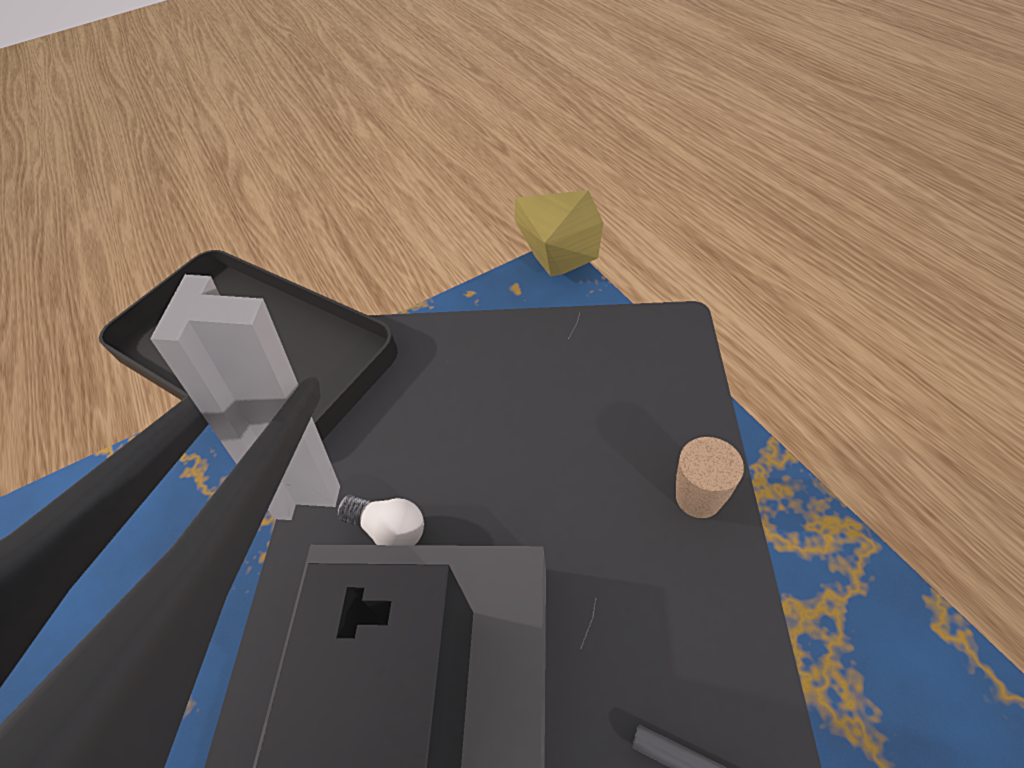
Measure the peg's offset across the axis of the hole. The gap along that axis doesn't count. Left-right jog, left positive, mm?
1.4 mm

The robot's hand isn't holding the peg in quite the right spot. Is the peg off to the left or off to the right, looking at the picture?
It's off to the right.

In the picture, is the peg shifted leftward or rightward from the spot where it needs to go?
It's shifted rightward.

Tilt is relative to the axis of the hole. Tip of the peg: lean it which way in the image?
Right

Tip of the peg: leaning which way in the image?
Left

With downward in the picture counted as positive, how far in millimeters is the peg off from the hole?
-15.7 mm
